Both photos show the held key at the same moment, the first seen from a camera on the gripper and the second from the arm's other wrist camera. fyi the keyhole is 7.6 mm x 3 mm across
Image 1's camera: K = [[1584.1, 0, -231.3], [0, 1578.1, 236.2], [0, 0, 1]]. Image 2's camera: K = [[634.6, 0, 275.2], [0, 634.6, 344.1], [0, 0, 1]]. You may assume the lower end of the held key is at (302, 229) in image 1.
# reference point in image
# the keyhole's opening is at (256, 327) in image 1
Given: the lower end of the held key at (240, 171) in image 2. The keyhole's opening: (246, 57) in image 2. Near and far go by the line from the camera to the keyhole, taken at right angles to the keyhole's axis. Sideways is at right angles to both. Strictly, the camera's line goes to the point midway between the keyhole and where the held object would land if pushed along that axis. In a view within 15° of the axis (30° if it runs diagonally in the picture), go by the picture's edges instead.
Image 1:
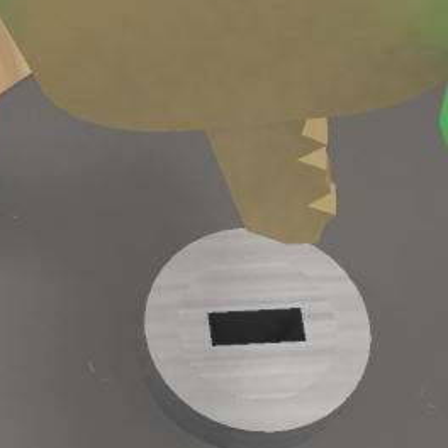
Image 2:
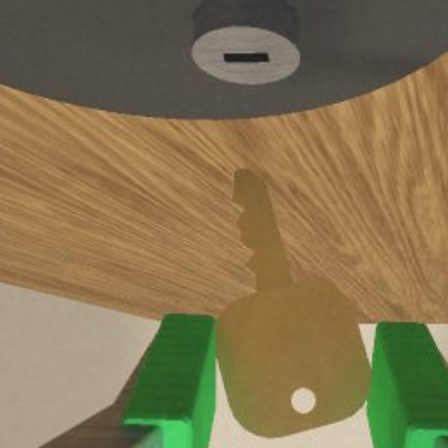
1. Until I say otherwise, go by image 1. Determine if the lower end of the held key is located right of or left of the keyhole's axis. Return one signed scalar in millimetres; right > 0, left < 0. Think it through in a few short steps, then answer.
Tip at (302, 229), keyhole at (256, 327)
Gap along the axis ≈ 19.7 mm
Pushed straight in, it lands at (258, 326)
Its miss has a component of 1.5 px right
Scale that way ≈ 12.54 px/mm
Offset = 1.5 / 12.54 = 0.1 mm
Answer: 0.1
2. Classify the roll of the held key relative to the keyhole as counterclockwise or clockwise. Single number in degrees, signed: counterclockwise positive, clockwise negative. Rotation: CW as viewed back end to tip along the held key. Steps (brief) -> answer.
Across its tip, its midline runs from (287, 230) to (317, 228)
Matched to the keyhole, that would run from (287, 231) to (317, 226)
So it's rolled about 7° clockwise
Answer: -7
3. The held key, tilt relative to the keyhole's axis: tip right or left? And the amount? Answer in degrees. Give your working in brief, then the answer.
Tip at (302, 229)
30 mm back along its center line: (234, 25)
If it were straight, that would be at (405, 3)
The difference has a component of 146.8 px left
At about 18.59 px/mm, that's 146.8 / 18.59 = 7.9 mm
Its back end leans asin(7.9 / 30) = 15° that way, so its tip points right
Answer: 15° right
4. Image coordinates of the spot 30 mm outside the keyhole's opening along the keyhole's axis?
(329, 164)
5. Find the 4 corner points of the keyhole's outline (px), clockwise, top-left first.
(207, 312), (300, 307), (306, 341), (211, 346)
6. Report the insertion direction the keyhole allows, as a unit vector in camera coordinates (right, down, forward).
[0.12, 0.41, 0.90]
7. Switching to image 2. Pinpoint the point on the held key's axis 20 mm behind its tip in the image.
(272, 286)
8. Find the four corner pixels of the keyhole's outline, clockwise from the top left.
(222, 53), (267, 52), (269, 61), (225, 63)
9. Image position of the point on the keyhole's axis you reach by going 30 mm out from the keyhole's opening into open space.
(238, 232)
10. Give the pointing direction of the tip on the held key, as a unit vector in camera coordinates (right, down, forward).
[-0.26, -0.96, 0.10]
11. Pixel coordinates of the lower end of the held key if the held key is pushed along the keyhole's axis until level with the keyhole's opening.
(245, 57)
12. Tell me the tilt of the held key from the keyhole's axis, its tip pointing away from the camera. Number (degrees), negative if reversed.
3
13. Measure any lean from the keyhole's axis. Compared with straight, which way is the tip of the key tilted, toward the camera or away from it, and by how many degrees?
Away from the camera, 3°
